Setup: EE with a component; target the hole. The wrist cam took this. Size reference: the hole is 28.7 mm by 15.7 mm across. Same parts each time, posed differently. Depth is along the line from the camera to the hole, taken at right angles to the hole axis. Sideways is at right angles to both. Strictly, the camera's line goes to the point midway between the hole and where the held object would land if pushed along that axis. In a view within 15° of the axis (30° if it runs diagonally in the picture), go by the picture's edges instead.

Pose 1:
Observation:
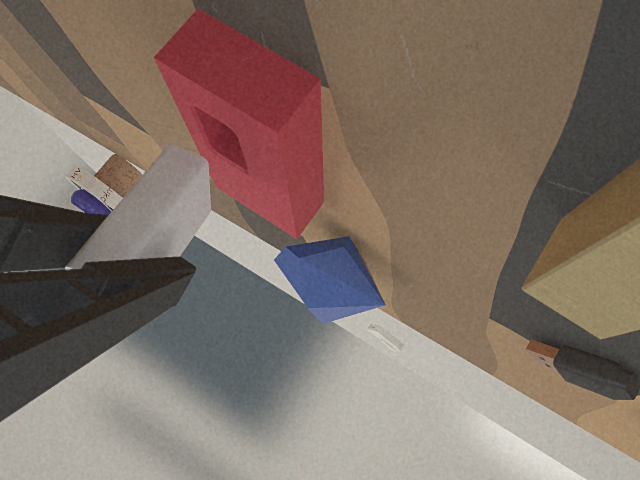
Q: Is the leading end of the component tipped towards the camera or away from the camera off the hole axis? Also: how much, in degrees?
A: away, 20.2°
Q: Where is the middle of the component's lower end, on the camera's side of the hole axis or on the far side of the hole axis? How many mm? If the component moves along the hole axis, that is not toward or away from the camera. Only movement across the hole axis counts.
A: camera's side, 0.8 mm
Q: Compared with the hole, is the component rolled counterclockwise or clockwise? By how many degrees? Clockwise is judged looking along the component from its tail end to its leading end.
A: 0.0°
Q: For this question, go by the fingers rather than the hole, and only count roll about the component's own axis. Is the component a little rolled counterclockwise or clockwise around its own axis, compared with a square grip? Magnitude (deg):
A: counterclockwise, 1.3°
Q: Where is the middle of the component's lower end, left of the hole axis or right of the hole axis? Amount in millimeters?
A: right, 0.1 mm
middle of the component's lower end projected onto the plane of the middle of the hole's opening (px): [221, 141]
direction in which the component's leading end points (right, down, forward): [0.39, -0.74, 0.55]

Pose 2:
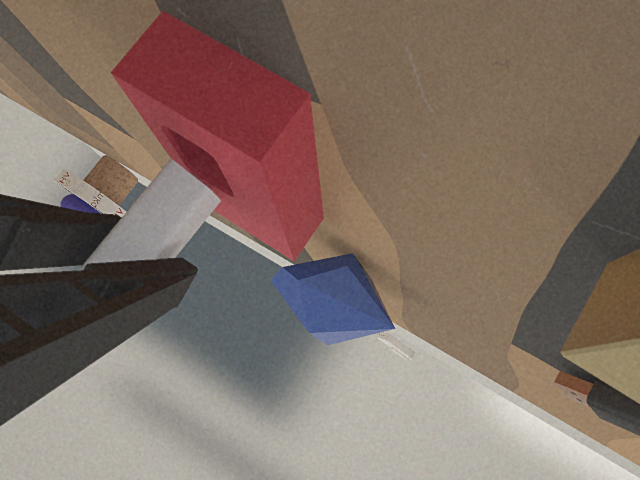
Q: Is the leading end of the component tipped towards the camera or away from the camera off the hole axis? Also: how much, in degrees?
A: towards, 8.6°
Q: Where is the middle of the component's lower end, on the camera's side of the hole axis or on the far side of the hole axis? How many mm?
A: far side, 5.6 mm
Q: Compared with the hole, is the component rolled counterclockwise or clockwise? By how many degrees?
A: clockwise, 13.2°
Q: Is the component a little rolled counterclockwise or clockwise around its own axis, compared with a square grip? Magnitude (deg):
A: clockwise, 12.9°
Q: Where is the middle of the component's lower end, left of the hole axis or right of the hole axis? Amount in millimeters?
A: right, 2.4 mm
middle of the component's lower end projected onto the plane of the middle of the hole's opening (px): [204, 172]
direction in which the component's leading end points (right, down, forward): [0.62, -0.78, 0.08]

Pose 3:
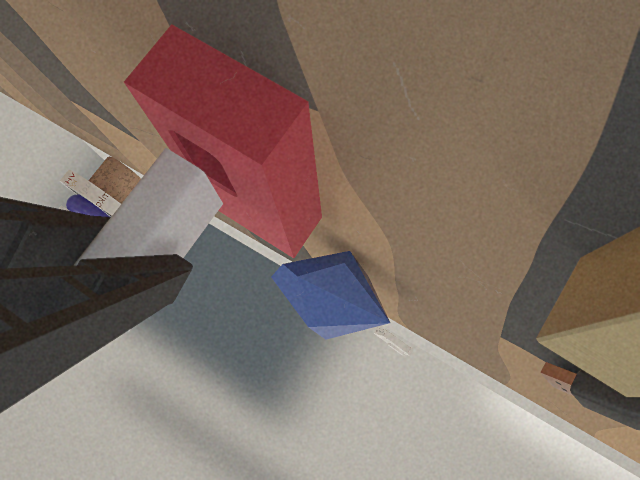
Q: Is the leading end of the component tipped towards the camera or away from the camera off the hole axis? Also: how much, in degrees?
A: 0.0°
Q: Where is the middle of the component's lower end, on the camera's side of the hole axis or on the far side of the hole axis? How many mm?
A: 0.0 mm
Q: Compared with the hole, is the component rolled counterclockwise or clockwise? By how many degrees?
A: 0.0°
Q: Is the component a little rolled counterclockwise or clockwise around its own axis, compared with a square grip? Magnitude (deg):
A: 0.0°
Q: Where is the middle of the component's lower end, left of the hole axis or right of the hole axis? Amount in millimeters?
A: 0.0 mm
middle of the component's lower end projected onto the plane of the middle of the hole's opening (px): [205, 165]
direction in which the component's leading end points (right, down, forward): [0.55, -0.81, 0.21]
